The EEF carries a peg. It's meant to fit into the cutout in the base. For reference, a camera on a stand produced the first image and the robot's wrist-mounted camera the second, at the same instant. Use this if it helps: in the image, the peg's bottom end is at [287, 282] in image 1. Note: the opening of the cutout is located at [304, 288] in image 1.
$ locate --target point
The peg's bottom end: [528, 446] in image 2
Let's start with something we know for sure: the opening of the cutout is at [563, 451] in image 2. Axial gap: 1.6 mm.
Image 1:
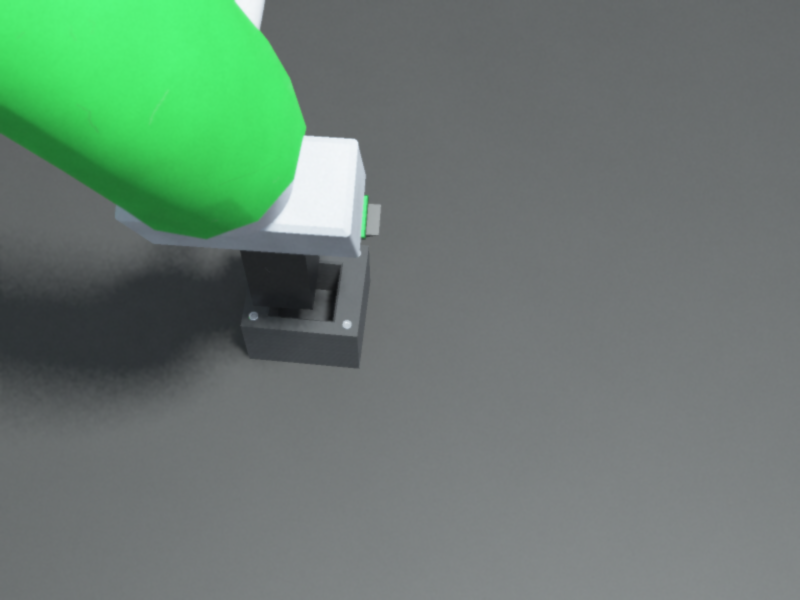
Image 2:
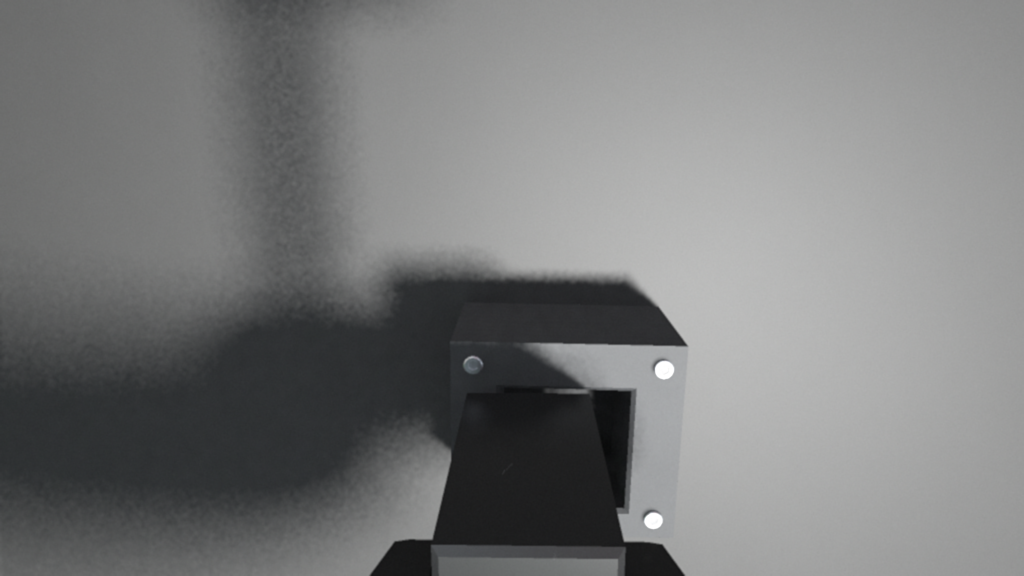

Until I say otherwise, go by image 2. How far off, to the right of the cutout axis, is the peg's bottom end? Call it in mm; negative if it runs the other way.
-8.6
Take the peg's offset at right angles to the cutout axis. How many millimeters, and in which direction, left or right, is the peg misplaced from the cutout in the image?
8.6 mm, left
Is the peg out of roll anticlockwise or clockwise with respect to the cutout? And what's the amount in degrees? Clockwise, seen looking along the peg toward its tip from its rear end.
Anticlockwise, 1.1°
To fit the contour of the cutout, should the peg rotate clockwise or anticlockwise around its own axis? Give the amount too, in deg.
Clockwise, 1.1°
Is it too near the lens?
Yes
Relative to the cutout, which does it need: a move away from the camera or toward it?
away
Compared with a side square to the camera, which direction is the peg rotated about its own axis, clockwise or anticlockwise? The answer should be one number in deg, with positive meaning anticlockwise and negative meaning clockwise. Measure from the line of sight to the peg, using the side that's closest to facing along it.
0.0
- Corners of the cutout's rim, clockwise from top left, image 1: [277, 258], [341, 263], [333, 320], [267, 314]
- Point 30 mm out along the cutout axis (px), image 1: [300, 257]
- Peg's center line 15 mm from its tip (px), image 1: [284, 267]
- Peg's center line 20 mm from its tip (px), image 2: [527, 490]
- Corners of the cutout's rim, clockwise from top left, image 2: [500, 389], [632, 392], [625, 510], [498, 507]
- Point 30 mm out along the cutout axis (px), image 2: [571, 521]
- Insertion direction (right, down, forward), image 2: [0.02, -0.23, 0.97]
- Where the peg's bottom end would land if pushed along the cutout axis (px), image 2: [528, 443]
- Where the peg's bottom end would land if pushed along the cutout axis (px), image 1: [287, 284]
